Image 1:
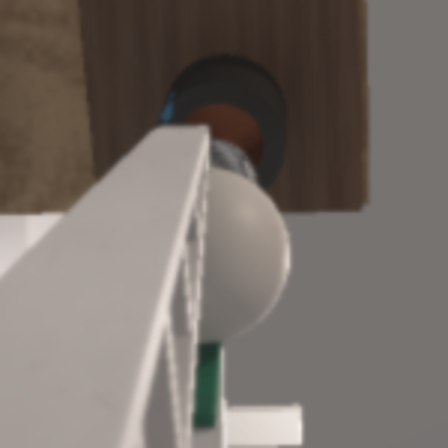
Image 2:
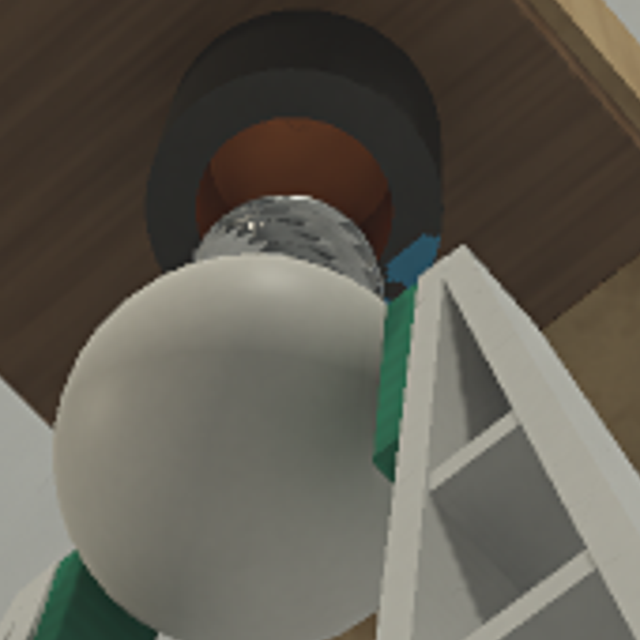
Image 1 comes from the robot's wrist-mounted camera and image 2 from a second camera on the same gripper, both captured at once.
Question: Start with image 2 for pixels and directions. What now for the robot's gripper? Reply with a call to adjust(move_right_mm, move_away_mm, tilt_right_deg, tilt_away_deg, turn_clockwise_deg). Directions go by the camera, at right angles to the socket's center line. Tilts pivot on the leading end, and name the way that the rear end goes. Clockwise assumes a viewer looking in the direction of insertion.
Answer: adjust(-0.1, -0.1, 1, 0, 0)
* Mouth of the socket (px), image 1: [219, 145]
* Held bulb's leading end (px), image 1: [213, 177]
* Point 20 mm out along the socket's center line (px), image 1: [210, 198]
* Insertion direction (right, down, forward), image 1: [0.01, -0.35, 0.94]
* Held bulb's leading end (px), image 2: [286, 281]
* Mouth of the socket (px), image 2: [294, 212]
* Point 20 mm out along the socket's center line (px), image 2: [278, 324]
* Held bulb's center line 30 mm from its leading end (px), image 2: [246, 493]
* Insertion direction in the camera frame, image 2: [-0.02, -0.34, 0.94]
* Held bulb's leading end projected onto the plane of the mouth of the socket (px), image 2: [296, 213]
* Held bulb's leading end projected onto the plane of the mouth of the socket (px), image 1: [218, 146]
